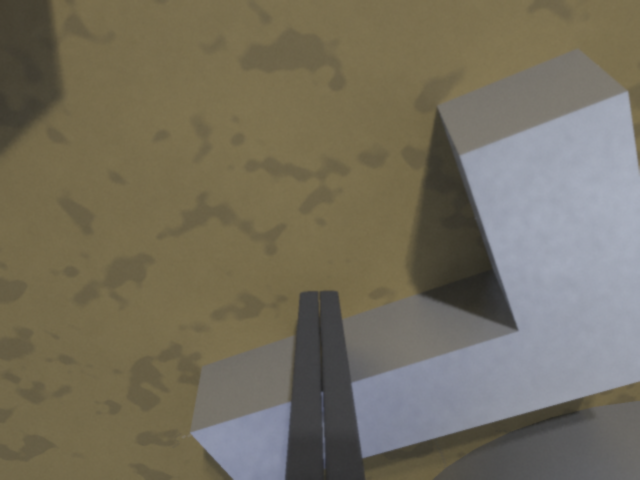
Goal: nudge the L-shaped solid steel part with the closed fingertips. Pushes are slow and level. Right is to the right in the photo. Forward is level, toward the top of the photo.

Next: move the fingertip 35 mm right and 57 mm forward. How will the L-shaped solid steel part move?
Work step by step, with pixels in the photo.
The push goes from [319, 313] to [570, 4].
In the photo, it goes mostly up.
The center of mass is at [447, 326]. Projected to the push's height, it's at [444, 315].
The push's line passes left of the center of mass.
Pushing up, left of the center of mass, turns it clockwise.
Answer: It slides, and turns clockwise by about 15° (seen from above).

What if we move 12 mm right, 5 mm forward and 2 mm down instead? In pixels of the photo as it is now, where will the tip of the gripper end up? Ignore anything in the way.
[380, 285]
